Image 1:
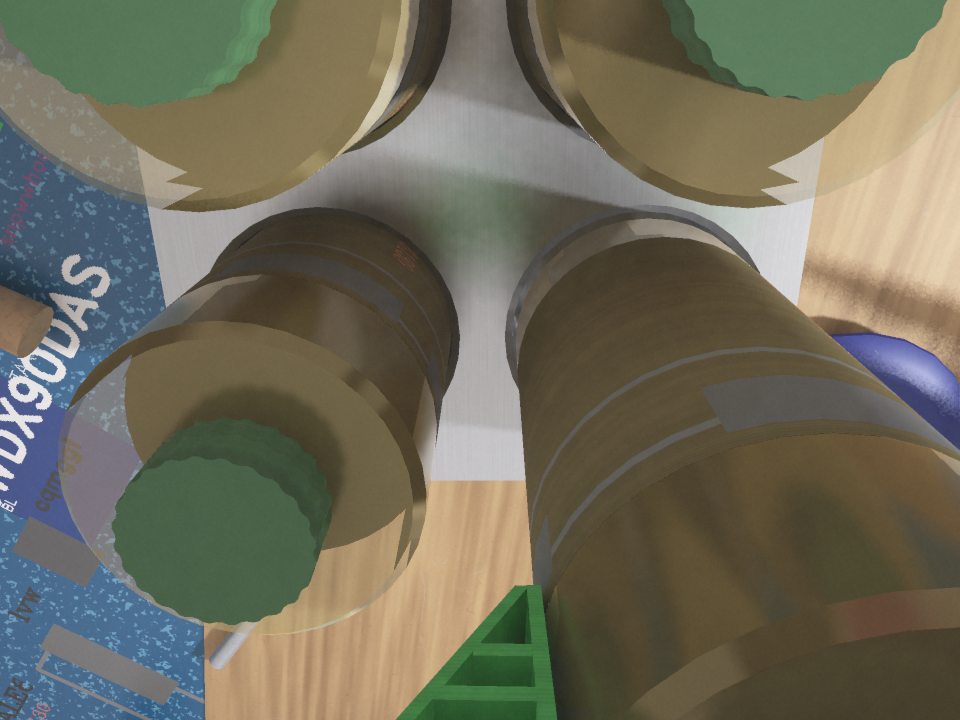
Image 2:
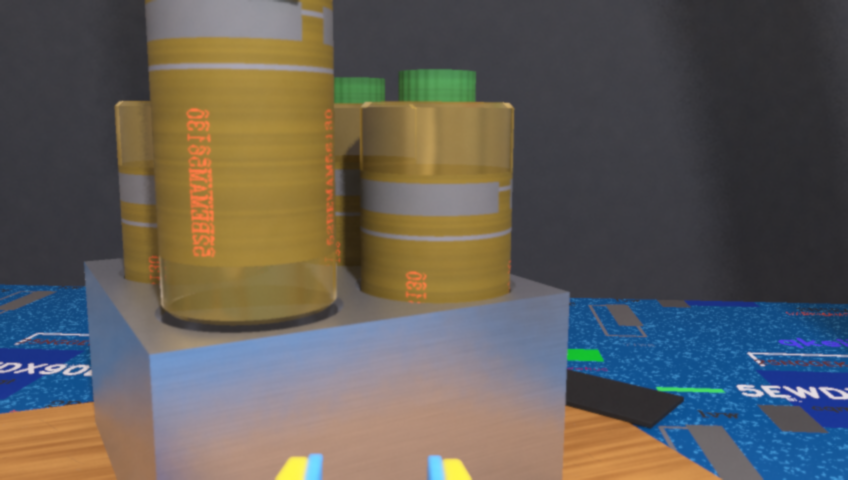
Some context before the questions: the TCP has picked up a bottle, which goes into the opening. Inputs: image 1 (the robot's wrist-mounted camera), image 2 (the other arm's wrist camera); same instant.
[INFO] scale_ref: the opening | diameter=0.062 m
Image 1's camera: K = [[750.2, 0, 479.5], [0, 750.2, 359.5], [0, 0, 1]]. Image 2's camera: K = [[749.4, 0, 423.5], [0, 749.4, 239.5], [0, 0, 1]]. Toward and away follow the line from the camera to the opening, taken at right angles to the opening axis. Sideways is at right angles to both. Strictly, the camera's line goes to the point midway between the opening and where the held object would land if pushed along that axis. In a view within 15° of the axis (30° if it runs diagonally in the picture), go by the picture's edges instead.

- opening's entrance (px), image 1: (636, 336)
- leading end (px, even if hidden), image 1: (637, 338)
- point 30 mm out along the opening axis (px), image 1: (660, 386)
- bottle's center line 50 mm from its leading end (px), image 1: (684, 435)
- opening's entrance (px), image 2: (251, 306)
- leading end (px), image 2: (251, 303)
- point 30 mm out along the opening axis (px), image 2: (248, 223)
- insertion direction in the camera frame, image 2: [-0.01, 0.99, 0.17]
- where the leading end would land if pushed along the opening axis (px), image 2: (251, 306)
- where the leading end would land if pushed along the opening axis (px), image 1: (636, 336)
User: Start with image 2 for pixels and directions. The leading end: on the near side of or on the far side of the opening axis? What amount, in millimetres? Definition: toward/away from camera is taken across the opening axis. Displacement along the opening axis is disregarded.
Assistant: 0 mm
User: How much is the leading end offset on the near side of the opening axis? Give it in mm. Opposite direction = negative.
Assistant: 0
